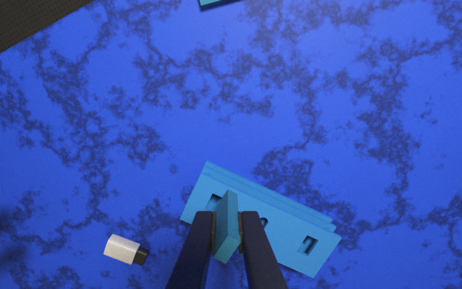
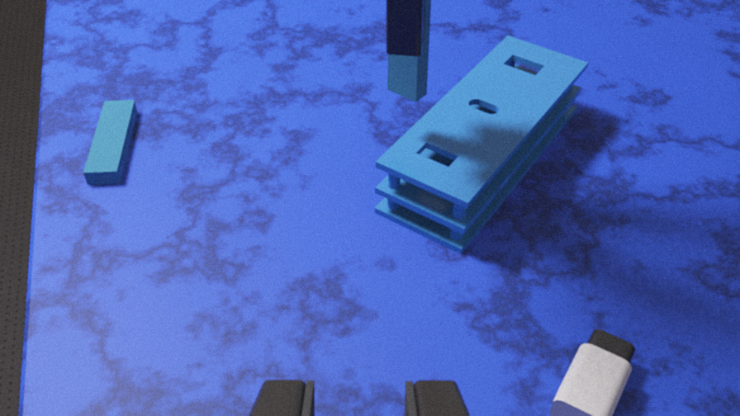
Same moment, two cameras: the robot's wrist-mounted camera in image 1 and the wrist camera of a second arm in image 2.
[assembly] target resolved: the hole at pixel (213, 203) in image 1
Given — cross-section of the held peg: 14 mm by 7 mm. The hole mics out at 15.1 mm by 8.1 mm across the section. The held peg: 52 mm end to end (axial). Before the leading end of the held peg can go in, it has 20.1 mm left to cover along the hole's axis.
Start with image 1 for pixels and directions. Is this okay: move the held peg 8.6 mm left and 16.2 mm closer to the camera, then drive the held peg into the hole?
No. That move goes the wrong way. Tilt the held peg's tail end 3.7° left and 2.3° farther from the camera, pivoting on its tip. Twist it 5.6° counterclockwise, as seen from its tail end. Shift the held peg 8.6 mm left and 16.2 mm farther from the camera. Then guide it straight in.
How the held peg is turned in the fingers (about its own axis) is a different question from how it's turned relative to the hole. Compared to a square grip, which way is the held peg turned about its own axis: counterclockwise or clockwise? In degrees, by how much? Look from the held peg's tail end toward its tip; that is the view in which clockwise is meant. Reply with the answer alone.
Clockwise, 30.5°
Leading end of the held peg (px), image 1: (227, 200)
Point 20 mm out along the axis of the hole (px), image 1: (209, 218)
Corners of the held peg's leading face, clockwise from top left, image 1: (227, 188), (237, 194), (226, 210), (216, 205)
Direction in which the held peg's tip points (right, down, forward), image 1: [-0.01, -0.28, 0.96]
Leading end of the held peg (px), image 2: (407, 92)
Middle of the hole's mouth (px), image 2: (437, 154)
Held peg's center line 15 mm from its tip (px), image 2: (408, 57)
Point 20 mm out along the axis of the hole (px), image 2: (440, 113)
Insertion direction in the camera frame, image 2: [-0.01, 0.72, 0.69]
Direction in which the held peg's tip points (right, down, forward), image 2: [0.01, 0.77, 0.64]
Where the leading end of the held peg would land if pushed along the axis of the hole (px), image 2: (404, 133)
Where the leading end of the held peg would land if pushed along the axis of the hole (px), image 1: (229, 186)
